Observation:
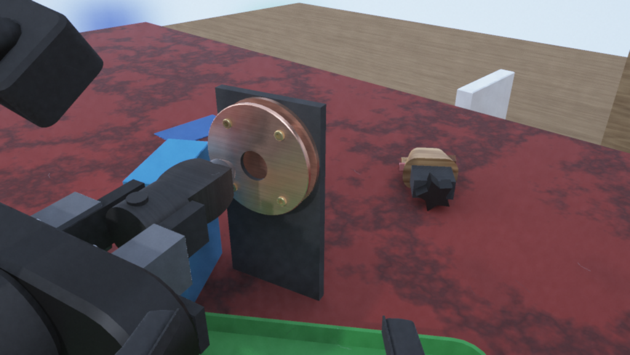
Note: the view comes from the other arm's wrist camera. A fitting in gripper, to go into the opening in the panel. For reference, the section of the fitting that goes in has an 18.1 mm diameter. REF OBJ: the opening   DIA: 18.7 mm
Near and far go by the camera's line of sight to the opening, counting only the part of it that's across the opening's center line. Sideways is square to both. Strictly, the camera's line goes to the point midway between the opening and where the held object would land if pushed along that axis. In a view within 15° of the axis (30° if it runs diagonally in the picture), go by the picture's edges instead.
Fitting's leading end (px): (228, 168)
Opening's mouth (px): (253, 165)
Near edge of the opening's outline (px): (263, 159)
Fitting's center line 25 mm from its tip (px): (198, 189)
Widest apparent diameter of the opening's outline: 33 px
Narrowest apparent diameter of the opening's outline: 23 px
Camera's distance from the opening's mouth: 28.6 cm
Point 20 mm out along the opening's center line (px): (232, 180)
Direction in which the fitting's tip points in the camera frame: [0.49, -0.44, 0.75]
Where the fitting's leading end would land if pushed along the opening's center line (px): (239, 161)
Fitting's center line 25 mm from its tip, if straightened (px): (199, 188)

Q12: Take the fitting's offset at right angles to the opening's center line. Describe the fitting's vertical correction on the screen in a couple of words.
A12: Move it down

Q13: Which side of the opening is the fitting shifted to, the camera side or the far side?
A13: The far side, 7.6 mm.

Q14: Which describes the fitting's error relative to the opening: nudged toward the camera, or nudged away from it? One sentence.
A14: It's nudged away from the camera.
